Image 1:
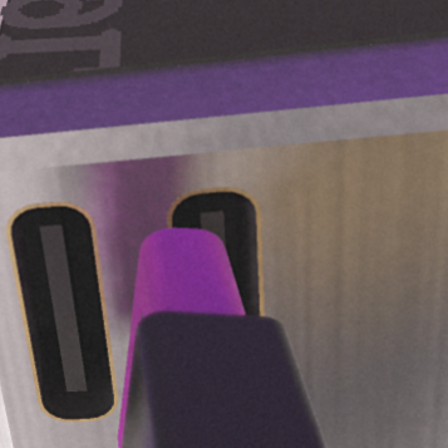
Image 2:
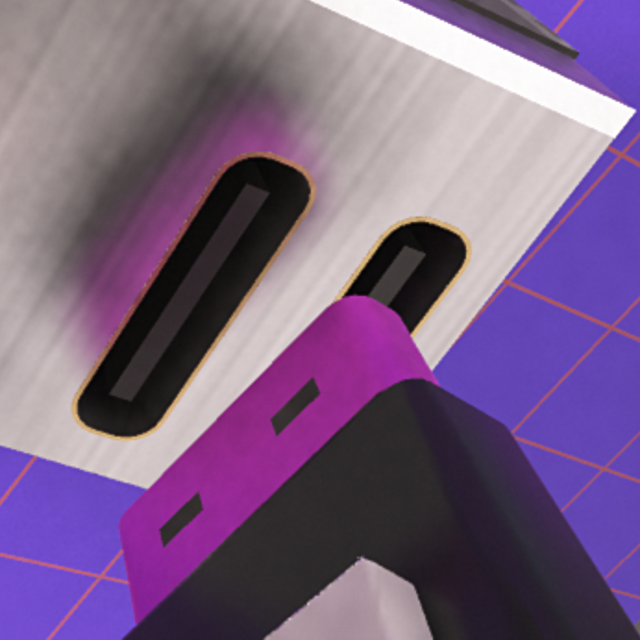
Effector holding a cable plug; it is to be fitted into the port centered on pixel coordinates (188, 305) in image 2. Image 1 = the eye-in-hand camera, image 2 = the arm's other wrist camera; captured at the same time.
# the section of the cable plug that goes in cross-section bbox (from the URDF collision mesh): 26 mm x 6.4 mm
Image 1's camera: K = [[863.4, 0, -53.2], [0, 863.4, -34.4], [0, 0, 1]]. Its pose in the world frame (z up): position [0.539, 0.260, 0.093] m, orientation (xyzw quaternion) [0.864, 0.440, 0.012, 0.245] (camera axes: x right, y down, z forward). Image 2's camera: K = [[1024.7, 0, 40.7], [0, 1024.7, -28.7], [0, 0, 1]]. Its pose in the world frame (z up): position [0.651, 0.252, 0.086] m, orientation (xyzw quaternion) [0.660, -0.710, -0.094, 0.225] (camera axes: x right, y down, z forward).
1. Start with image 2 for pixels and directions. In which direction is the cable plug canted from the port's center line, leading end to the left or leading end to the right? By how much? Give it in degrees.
0 degrees
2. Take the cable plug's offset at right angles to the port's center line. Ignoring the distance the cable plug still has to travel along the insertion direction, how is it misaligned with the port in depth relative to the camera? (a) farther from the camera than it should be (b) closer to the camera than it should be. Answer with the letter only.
a
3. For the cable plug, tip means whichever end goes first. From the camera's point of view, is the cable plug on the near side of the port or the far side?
The far side.
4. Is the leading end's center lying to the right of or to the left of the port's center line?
Right
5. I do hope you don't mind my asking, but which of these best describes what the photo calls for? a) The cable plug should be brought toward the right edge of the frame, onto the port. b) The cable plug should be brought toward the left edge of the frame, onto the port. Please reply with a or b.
b
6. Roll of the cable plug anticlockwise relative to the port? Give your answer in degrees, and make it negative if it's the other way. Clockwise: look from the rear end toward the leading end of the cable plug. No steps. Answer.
-10
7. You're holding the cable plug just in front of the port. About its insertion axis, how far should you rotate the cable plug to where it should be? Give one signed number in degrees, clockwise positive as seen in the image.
-10°
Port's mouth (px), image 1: (219, 309)
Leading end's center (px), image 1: (167, 349)
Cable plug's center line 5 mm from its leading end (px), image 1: (177, 403)
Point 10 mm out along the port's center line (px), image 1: (245, 407)
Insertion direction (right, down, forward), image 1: [0.07, -0.42, 0.90]
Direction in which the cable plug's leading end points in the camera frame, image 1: [0.07, -0.42, 0.90]
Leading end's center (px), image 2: (254, 429)
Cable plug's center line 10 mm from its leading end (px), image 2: (301, 562)
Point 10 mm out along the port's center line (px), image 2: (222, 411)
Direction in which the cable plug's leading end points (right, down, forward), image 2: [-0.09, -0.39, 0.92]
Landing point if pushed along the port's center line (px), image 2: (229, 357)
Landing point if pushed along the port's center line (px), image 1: (155, 287)
